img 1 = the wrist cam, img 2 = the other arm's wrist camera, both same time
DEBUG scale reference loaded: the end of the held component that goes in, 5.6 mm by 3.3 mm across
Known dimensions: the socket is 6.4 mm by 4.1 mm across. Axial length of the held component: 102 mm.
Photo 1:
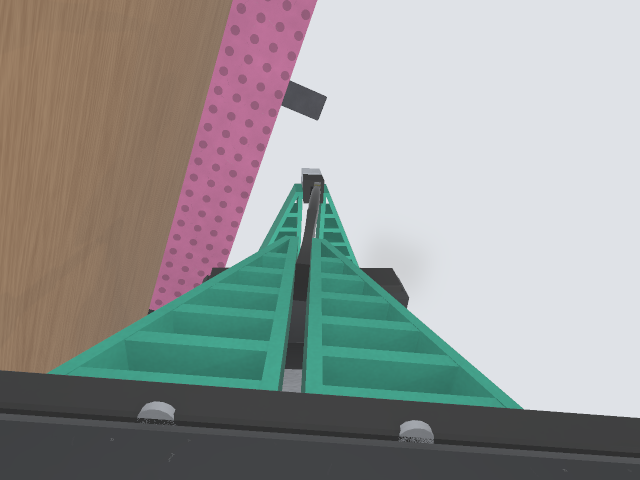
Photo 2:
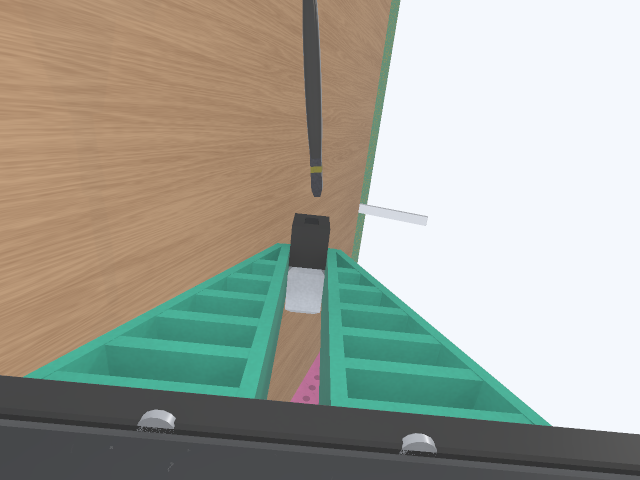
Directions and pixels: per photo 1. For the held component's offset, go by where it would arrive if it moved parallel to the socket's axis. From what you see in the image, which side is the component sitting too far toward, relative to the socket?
The right

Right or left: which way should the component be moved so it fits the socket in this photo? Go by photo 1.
left

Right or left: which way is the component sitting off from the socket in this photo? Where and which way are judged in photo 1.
right

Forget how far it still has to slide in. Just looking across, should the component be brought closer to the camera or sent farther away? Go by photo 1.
farther away

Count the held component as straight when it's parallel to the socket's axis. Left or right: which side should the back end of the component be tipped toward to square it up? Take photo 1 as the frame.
Right

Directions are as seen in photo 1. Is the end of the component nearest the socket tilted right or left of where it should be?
right

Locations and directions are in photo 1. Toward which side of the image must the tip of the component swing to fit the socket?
Left

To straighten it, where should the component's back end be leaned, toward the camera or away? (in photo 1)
It should be leaned away from the camera.

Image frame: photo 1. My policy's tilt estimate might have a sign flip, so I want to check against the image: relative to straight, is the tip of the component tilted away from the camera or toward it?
The tip is tilted away from the camera.
